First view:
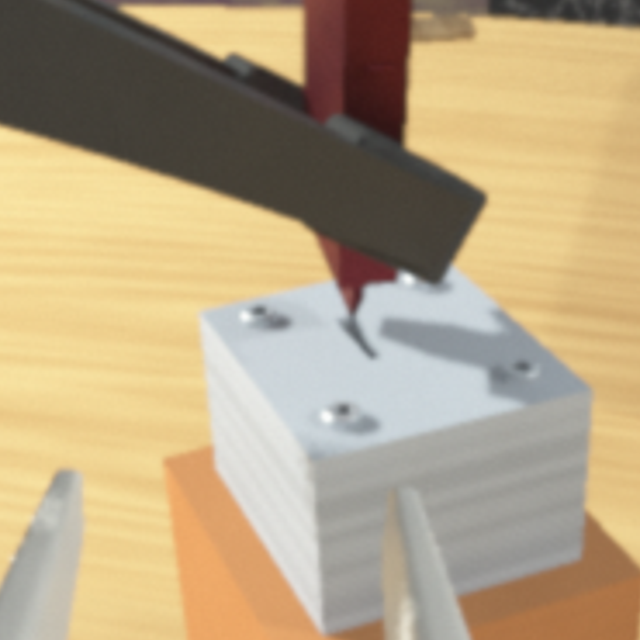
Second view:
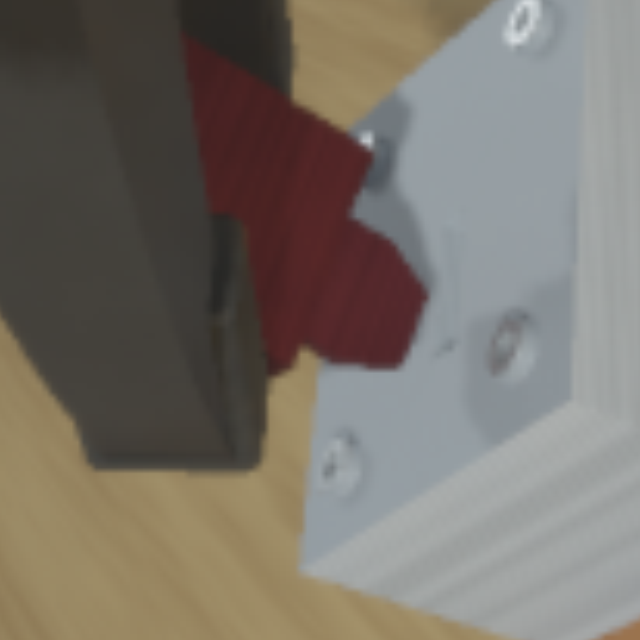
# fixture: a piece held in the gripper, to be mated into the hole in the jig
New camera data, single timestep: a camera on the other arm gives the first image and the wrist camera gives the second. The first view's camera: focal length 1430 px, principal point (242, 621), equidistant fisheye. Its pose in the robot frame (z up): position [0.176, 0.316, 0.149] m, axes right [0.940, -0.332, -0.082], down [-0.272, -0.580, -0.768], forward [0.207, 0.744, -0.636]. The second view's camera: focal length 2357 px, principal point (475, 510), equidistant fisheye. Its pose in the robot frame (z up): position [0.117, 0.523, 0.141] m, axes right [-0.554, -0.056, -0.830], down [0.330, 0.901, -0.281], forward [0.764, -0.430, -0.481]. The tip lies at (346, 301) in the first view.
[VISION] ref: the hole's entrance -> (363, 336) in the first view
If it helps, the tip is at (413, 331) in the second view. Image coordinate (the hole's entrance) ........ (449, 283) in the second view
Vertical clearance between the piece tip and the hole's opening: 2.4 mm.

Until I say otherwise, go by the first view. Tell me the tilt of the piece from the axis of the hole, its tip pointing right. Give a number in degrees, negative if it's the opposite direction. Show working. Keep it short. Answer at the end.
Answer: Tip at (346, 301)
30 mm back along its center line: (353, 62)
If it were straight, that would be at (332, 44)
The difference has a component of 19.8 px right
At about 9.98 px/mm, that's 19.8 / 9.98 = 2.0 mm
Its rear end leans asin(2.0 / 30) = 4° that way, so its tip points left
Answer: -4
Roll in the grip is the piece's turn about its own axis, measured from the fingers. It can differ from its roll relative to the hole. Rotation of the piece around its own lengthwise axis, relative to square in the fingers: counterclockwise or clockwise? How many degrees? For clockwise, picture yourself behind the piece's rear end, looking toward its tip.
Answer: clockwise, 12°
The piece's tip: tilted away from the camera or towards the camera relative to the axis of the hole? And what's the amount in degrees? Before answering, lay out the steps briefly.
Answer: If it were straight, the piece would be seen about 63° from end-on
It's seen about 53° from end-on
Its rear end leans 63 - 53 = 10° towards the camera, so its tip points away from the camera
Answer: away, 10°
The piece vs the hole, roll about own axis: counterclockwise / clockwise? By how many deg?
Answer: clockwise, 8°
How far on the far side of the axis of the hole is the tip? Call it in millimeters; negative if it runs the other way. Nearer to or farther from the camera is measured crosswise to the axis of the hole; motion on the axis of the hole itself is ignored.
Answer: +4.1
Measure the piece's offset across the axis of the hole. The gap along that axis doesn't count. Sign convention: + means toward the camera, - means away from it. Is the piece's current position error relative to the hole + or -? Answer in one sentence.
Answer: The error is -.
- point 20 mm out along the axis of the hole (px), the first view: (355, 167)
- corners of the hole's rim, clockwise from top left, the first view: (333, 319), (355, 314), (393, 354), (370, 359)
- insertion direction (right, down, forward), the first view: [0.08, 0.77, 0.64]
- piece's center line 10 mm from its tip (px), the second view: (281, 254)
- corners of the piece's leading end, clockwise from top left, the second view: (422, 297), (429, 294), (404, 365), (397, 369)
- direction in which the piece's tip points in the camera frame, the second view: [0.80, 0.44, 0.40]
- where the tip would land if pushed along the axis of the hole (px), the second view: (444, 343)
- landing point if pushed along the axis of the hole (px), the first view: (347, 319)
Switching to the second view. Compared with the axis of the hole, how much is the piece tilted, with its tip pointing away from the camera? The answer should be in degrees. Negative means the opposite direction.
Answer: -6
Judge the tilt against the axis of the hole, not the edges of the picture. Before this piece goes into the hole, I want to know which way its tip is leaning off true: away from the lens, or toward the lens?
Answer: Toward the lens
